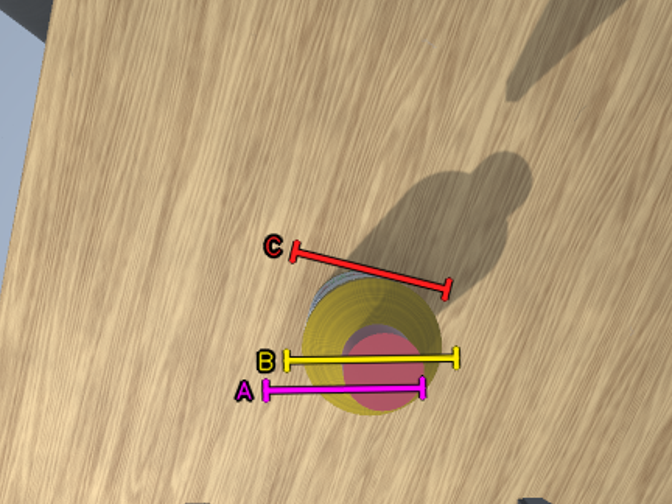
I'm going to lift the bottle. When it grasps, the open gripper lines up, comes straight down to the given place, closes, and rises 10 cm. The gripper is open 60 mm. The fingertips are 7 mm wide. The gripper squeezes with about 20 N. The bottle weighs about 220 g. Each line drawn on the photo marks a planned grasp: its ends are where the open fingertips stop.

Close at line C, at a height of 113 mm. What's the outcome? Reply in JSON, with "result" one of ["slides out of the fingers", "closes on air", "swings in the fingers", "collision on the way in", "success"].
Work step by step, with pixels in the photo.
Open fingertips: [294, 251] and [446, 289]
Way in: clear.
Between the pads: nothing. They close 14 mm to the side of it.
Answer: {"result": "closes on air"}
